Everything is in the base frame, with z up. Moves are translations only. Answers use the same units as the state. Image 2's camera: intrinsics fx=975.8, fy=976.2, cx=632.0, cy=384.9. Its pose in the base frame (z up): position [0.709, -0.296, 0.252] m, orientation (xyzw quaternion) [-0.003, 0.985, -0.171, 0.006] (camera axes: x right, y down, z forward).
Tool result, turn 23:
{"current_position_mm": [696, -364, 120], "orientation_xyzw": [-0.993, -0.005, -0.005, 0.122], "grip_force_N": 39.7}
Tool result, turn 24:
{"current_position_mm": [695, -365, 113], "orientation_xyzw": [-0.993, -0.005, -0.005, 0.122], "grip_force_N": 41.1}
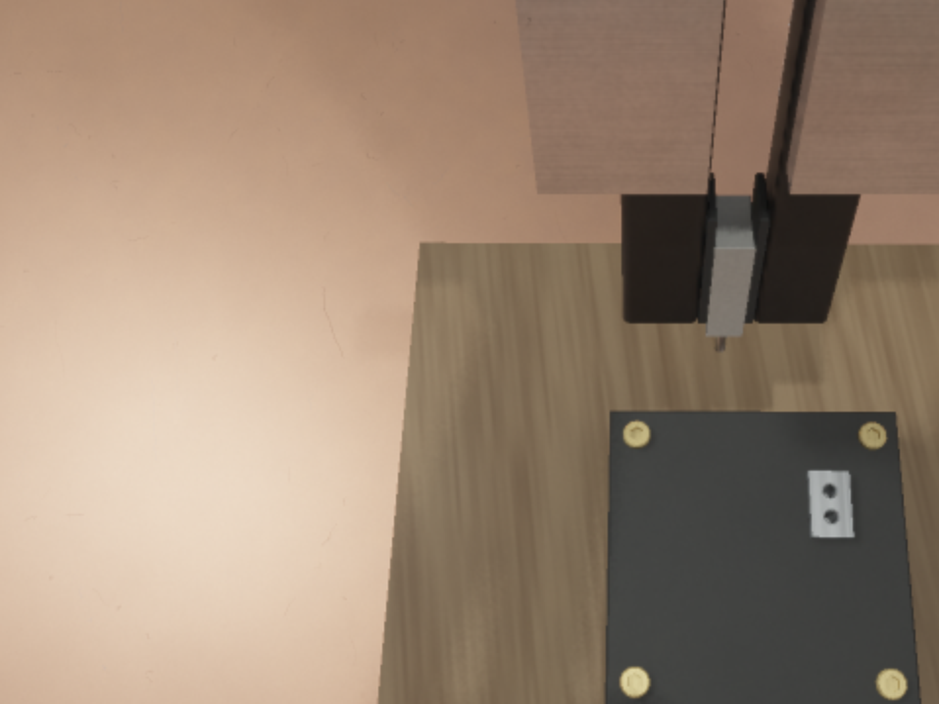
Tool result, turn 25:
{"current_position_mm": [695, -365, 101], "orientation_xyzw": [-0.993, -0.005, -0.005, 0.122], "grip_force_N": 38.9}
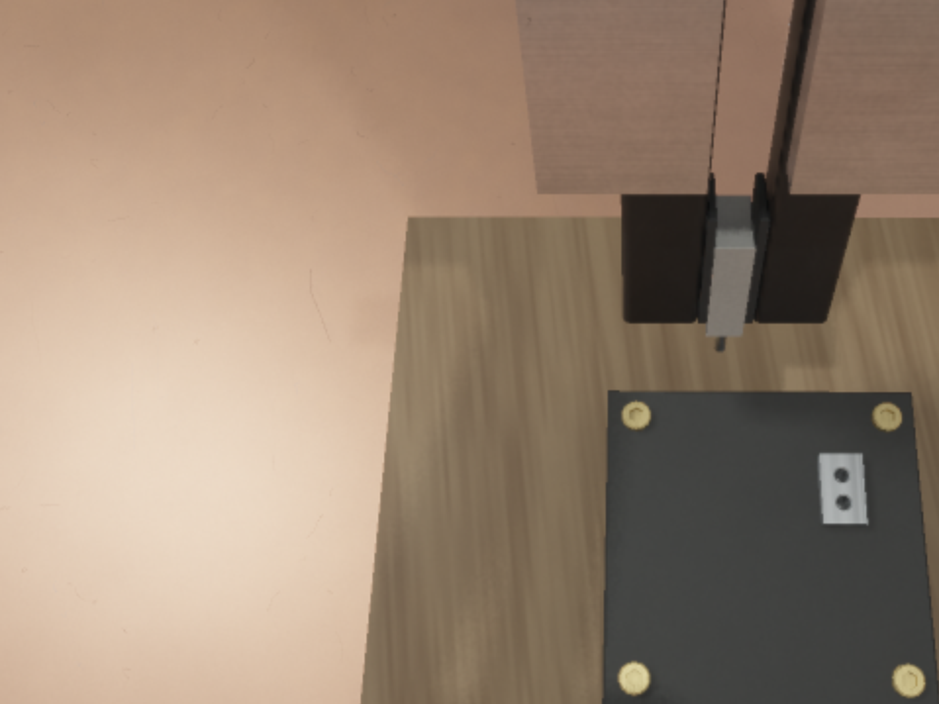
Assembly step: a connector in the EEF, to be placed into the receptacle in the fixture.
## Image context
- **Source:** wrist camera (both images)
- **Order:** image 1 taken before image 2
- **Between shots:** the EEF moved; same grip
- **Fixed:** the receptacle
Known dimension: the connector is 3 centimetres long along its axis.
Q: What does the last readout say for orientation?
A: [-0.993, -0.005, -0.005, 0.122]
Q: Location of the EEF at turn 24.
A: [695, -365, 113]
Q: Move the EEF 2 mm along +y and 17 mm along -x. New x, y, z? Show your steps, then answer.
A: Now at [695, -365, 101]
Move by [-17, 2, 0]
x: 695 - 17 = 678
y: -365 + 2 = -363
z: 101 + 0 = 101
Answer: [678, -363, 101]
